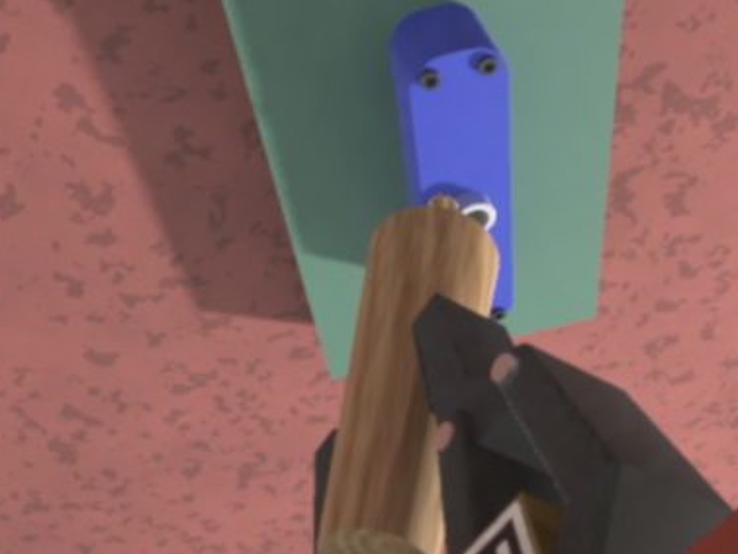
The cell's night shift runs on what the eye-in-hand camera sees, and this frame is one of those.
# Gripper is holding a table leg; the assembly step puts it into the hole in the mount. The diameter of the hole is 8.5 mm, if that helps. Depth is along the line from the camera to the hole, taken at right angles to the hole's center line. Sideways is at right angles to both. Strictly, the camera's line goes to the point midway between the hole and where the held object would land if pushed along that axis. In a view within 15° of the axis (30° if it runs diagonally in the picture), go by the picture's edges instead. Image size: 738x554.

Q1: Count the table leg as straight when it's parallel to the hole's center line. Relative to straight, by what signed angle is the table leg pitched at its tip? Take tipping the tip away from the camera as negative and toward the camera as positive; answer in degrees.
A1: -12°

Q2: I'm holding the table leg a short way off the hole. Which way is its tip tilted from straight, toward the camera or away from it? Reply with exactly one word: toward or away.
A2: away

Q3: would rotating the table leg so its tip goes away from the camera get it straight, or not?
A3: no

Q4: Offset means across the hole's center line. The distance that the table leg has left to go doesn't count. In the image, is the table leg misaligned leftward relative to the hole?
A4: Yes

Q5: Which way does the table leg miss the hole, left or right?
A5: left

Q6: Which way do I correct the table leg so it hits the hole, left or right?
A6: right

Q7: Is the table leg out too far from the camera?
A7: No

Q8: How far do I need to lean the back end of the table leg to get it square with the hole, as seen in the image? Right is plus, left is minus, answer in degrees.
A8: 18°

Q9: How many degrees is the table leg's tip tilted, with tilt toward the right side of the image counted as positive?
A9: 18°
